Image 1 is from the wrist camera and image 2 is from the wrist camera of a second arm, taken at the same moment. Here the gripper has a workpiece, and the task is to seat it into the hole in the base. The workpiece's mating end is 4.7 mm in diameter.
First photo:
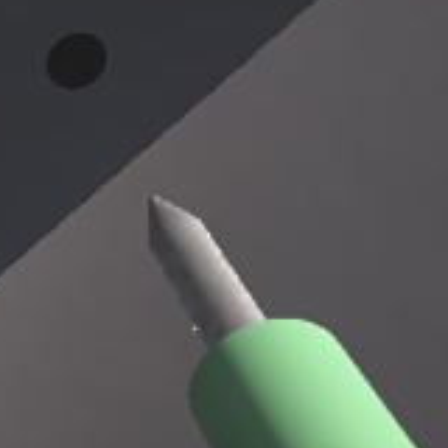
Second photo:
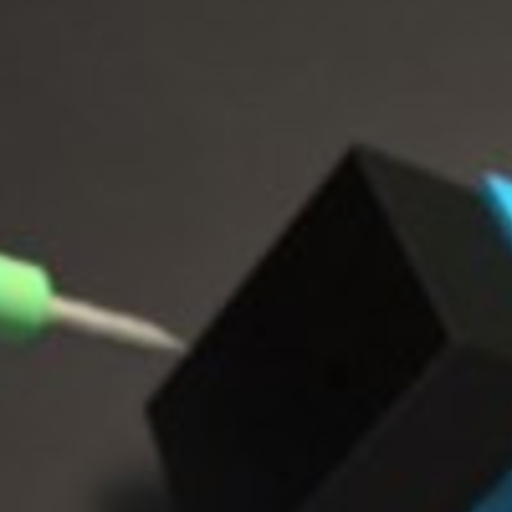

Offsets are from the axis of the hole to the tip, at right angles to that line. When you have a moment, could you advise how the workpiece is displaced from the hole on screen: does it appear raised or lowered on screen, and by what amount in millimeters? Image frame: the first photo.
Lowered, 1 mm
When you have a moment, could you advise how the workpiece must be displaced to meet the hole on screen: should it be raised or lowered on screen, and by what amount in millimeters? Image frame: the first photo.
Raised, 1 mm
